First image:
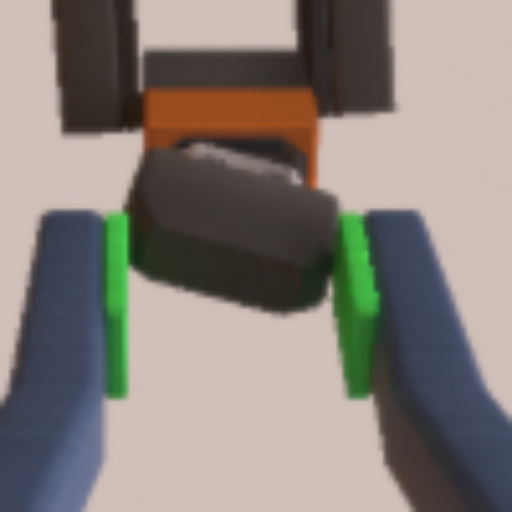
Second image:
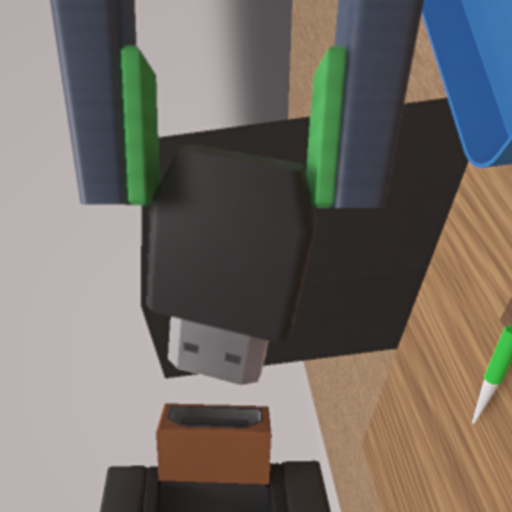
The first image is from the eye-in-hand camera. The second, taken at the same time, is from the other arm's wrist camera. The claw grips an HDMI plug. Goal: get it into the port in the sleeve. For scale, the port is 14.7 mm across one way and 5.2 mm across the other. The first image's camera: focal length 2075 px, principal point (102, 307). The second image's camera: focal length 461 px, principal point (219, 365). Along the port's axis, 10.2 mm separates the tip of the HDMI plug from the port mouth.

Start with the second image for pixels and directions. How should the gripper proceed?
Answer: Swing the HDMI plug's tail end 6 degrees left and 8 degrees away from the camera, pivoting on its leading end. Roll it 13 degrees counterclockwise, as seen from its tail end. Shift the HDMI plug 0.0031 m away from the camera. Then guide it straight in.

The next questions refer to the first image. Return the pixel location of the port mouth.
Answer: (232, 162)

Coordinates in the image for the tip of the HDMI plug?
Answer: (240, 175)

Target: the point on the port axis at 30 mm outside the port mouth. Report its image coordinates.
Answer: (250, 292)

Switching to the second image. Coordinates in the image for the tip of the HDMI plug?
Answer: (213, 369)

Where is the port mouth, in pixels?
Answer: (214, 416)

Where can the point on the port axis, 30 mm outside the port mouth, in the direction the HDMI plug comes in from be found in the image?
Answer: (215, 230)

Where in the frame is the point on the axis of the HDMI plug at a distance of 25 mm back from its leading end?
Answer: (236, 198)

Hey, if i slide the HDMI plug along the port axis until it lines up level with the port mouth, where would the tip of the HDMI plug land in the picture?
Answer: (213, 427)

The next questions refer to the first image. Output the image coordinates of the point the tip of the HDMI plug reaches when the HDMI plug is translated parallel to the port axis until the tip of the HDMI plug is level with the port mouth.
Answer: (234, 135)

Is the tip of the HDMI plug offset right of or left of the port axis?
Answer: right
